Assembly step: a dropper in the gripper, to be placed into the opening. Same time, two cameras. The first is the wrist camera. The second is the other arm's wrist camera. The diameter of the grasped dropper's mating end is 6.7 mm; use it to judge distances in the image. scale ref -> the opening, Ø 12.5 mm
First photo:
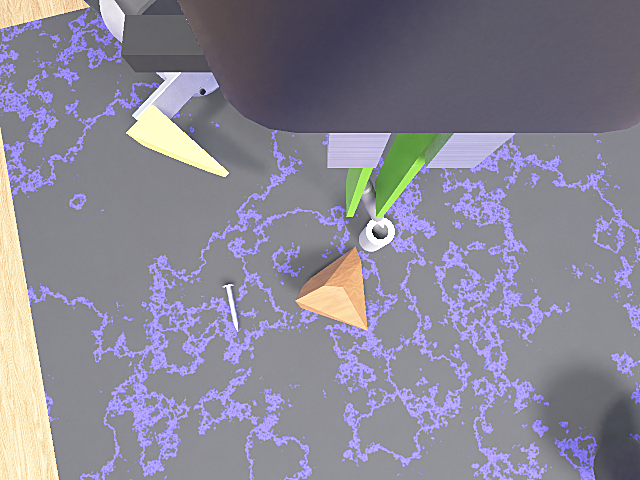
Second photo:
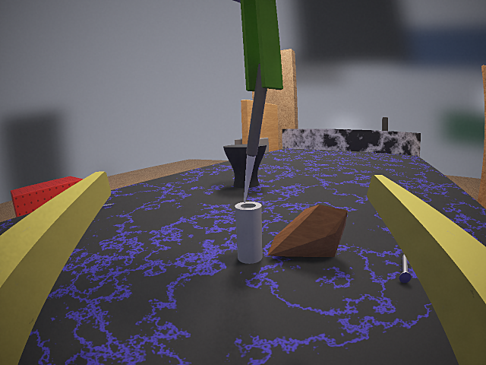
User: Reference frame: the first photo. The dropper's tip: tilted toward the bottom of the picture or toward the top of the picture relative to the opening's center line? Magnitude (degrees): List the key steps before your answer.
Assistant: Tip at [382, 226]
50 mm back along its center line: [375, 212]
If it were straight, that would be at [397, 213]
The difference has a component of 1.5 px toward the top of the picture
At about 1.64 px/mm, that's 1.5 / 1.64 = 0.9 mm
Its rear end leans asin(0.9 / 50) = 1° that way, so its tip points toward the bottom of the picture
Answer: 1 degree down

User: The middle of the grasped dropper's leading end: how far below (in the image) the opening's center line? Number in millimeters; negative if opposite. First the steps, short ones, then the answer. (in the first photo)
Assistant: Tip at [382, 226], opening at [380, 231]
Gap along the axis ≈ 3.1 mm
Pushed straight in, it lands at [381, 227]
Its miss has a component of 3.7 px toward the top of the picture
Scale that way ≈ 1.32 px/mm
Offset = 3.7 / 1.32 = 2.8 mm
Answer: -2.8

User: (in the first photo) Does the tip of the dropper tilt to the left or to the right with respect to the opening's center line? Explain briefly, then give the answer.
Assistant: Tip at [382, 226]
50 mm back along its center line: [375, 212]
If it were straight, that would be at [397, 213]
The difference has a component of 21.4 px to the left
At about 1.67 px/mm, that's 21.4 / 1.67 = 12.8 mm
Its rear end leans asin(12.8 / 50) = 15° that way, so its tip points to the right
Answer: Right

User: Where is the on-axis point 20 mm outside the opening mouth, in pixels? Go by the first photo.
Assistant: [385, 226]

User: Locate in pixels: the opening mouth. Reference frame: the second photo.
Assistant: [248, 205]

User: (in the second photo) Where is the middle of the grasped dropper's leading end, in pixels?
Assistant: [244, 202]

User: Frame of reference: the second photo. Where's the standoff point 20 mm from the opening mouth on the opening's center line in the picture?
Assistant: [247, 181]

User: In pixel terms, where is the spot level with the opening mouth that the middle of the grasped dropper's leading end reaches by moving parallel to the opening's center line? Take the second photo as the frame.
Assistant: [244, 206]
